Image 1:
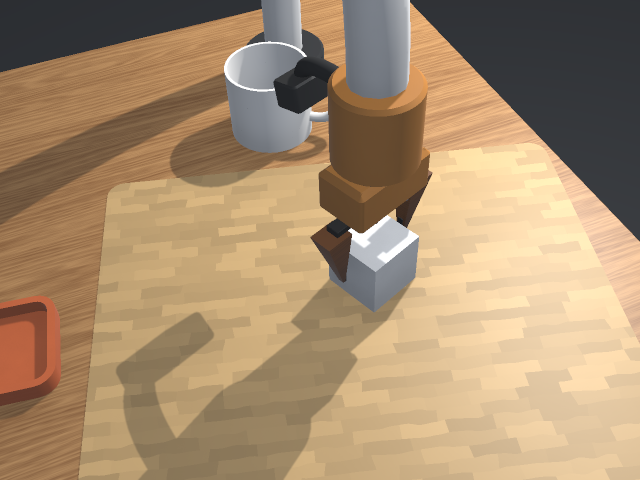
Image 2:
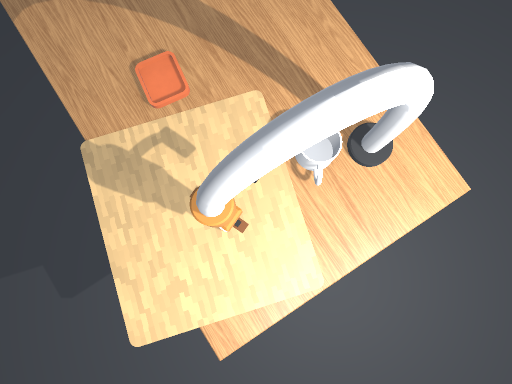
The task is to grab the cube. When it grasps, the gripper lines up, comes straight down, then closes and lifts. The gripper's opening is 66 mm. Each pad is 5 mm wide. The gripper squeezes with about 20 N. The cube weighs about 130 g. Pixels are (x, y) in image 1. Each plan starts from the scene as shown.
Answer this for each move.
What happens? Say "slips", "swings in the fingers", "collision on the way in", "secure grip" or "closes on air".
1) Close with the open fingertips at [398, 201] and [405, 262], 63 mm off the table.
closes on air
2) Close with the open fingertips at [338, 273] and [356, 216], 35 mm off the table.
slips
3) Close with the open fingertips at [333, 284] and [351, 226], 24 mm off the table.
slips
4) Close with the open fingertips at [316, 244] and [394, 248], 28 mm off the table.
collision on the way in
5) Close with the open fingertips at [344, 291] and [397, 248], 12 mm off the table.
secure grip
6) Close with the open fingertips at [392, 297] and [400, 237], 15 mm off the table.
slips
